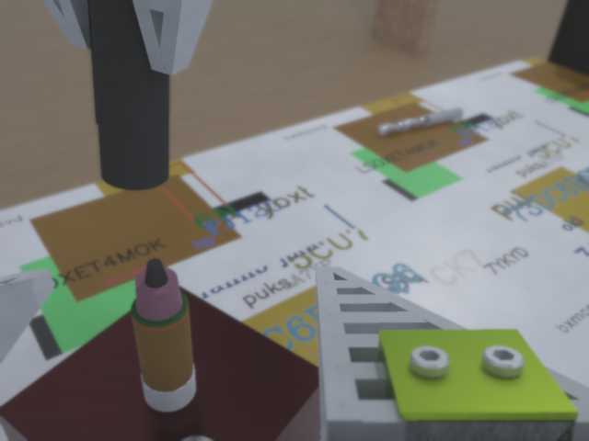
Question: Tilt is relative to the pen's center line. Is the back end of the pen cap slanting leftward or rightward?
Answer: It slants rightward.

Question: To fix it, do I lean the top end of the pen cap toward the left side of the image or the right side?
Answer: Left side

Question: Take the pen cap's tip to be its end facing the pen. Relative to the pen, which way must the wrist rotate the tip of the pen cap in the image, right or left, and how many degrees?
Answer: Right, 5.2 degrees

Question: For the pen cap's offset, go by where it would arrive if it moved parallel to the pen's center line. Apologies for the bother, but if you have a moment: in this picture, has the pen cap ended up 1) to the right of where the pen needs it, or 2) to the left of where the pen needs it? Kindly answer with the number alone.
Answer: 2

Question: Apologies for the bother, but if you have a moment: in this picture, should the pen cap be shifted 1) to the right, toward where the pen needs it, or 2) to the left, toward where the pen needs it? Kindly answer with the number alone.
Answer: 1

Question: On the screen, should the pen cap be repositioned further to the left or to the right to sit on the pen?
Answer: It should be repositioned further to the right.

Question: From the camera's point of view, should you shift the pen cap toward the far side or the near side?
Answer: The near side

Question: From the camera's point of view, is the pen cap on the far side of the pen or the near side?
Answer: The far side

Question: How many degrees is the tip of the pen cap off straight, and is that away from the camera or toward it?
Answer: 4.9°, toward the camera

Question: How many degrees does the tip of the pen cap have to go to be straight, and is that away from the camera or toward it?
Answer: 4.9°, away from the camera
